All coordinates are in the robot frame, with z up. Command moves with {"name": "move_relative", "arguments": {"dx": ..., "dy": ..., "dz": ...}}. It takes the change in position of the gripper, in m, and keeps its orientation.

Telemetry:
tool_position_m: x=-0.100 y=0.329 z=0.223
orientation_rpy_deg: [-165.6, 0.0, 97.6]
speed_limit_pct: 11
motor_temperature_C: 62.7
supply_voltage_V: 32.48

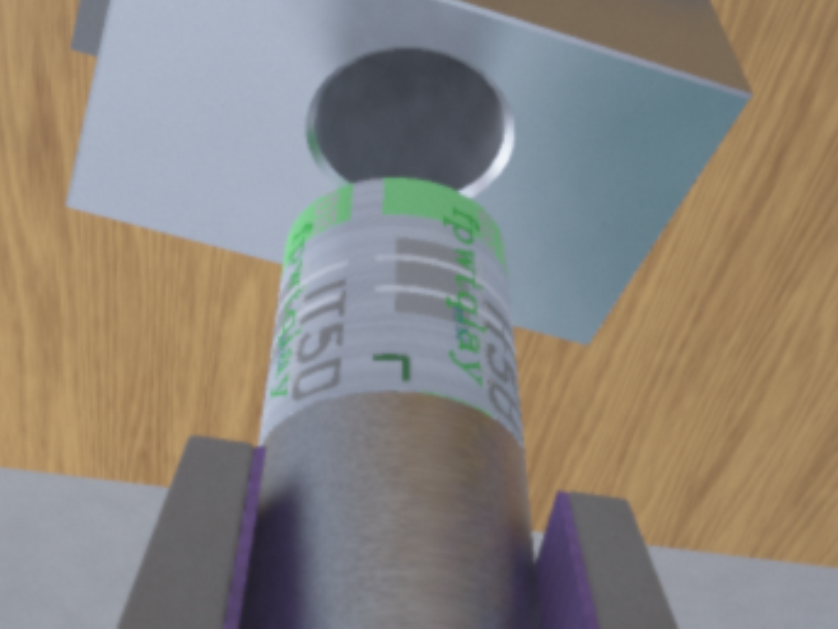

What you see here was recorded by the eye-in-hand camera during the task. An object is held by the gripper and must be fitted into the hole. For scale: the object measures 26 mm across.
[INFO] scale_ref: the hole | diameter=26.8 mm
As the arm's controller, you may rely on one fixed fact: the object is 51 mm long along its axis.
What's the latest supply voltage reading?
32.48 V
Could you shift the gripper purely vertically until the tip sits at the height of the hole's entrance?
{"name": "move_relative", "arguments": {"dx": 0.000, "dy": 0.000, "dz": -0.024}}
